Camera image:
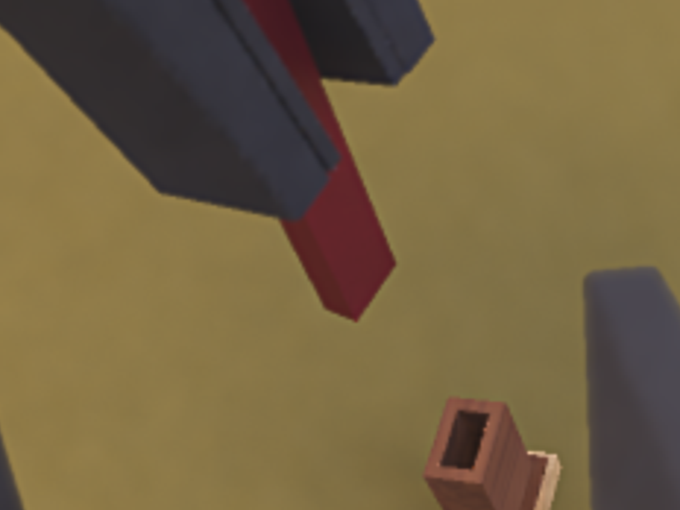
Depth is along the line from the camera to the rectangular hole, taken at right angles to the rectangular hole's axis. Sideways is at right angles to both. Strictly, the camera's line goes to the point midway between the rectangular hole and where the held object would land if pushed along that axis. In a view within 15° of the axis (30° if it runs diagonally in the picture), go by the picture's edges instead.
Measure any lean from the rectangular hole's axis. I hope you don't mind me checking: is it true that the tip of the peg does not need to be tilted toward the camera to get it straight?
No
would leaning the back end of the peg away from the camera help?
yes
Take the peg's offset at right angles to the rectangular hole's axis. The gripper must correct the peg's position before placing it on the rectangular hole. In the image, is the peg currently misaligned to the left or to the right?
To the left
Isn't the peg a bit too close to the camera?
No
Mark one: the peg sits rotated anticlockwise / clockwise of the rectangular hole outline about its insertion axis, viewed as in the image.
clockwise
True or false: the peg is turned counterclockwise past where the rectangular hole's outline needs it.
False
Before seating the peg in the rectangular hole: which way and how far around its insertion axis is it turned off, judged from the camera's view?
clockwise 15°
